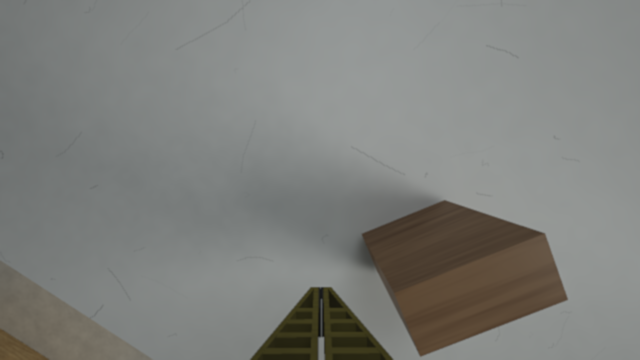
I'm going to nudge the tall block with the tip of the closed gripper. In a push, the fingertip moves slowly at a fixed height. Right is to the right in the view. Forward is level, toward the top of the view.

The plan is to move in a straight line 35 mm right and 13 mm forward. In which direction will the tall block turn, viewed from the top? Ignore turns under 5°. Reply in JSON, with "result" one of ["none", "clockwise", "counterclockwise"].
{"result": "none"}
